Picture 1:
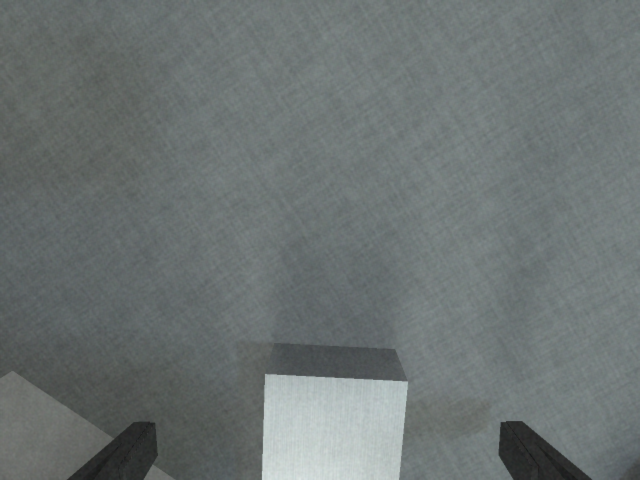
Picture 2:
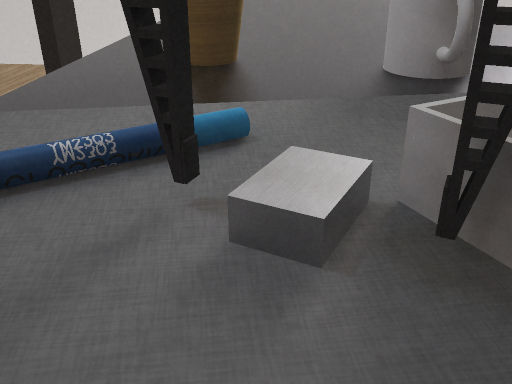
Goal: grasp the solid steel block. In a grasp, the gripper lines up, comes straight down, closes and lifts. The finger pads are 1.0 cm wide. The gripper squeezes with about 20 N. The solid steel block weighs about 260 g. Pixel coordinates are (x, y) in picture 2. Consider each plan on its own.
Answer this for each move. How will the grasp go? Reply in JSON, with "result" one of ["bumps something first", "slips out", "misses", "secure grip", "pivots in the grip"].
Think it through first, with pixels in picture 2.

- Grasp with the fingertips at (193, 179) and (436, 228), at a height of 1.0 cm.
Way in: clear.
The fingers overlap it by 0.8 cm from their tips.
Width at the pads: 3.4 cm
Once gripped, the pads press on it head-on.
Weight: about 260 g
Center of mass: (304, 199), 0.4 cm horizontally from the middle of where it's gripped
The pads can hold that.
Answer: {"result": "secure grip"}

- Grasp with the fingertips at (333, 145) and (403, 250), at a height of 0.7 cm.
Way in: clear.
The fingers overlap it by 1.1 cm from their tips.
They meet a corner or a slope.
That's too steep for friction to hold.
Answer: {"result": "slips out"}

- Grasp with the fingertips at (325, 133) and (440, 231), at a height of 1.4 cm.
Way in: clear.
The fingers overlap it by 0.5 cm from their tips.
They meet a corner or a slope.
That's too steep for friction to hold.
Answer: {"result": "slips out"}

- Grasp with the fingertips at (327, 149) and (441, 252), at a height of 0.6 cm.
Way in: clear.
The fingers overlap it by 1.3 cm from their tips.
They meet a corner or a slope.
That's too steep for friction to hold.
Answer: {"result": "slips out"}

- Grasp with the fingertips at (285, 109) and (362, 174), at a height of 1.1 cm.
Way in: a finger hits the solid steel block at (353, 160).
Answer: {"result": "bumps something first"}

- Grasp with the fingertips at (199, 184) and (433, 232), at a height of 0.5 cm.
Way in: clear.
The fingers overlap it by 1.3 cm from their tips.
Width at the pads: 3.5 cm
Once gripped, the pads press on it head-on.
Weight: about 260 g
Center of mass: (304, 199), 0.2 cm horizontally from the middle of where it's gripped
The pads can hold that.
Answer: {"result": "secure grip"}
